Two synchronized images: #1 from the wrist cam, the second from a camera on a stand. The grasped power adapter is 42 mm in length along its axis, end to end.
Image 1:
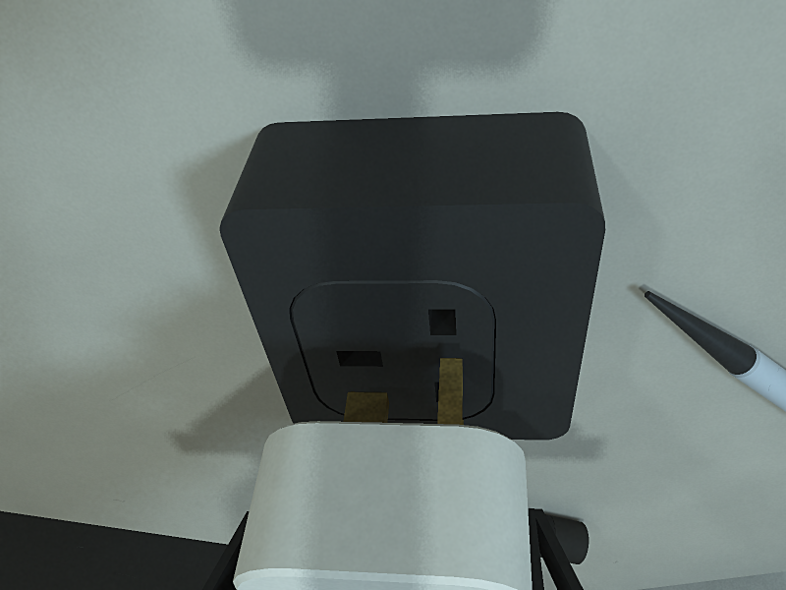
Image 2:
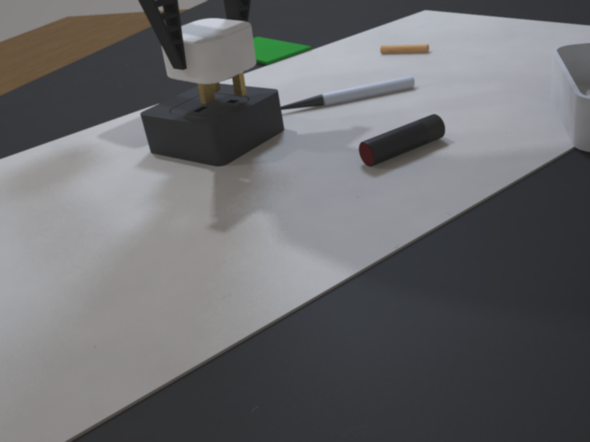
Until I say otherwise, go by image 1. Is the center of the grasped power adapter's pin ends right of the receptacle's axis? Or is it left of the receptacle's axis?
right
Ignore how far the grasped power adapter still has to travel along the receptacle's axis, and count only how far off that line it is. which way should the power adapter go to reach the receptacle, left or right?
left
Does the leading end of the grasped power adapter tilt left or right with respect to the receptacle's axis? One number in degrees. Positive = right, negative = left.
-1
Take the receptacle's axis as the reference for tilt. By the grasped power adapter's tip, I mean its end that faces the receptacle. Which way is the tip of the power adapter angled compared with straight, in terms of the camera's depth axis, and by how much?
Toward the camera, 3°
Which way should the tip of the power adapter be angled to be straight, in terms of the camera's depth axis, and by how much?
Away from the camera, 3°
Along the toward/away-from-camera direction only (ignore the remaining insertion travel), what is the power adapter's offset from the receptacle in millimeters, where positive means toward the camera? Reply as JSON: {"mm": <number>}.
{"mm": -6.2}
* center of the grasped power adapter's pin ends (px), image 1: (405, 396)
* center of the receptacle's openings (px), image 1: (397, 359)
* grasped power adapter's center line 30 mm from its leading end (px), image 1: (393, 547)
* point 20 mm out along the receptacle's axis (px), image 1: (387, 448)
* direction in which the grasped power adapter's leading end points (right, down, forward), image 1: [0.08, -0.76, 0.64]
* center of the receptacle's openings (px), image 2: (209, 105)
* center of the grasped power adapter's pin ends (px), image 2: (217, 98)
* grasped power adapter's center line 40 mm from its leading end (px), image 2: (205, 32)
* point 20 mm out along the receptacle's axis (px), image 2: (202, 73)
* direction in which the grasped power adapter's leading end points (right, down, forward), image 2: [0.10, 0.86, 0.51]
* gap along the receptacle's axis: 4.4 mm
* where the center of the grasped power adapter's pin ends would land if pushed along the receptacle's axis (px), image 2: (218, 105)
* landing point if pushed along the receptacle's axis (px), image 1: (407, 378)
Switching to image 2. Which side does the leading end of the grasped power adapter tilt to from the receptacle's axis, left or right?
left
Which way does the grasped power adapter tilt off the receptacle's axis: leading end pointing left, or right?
left
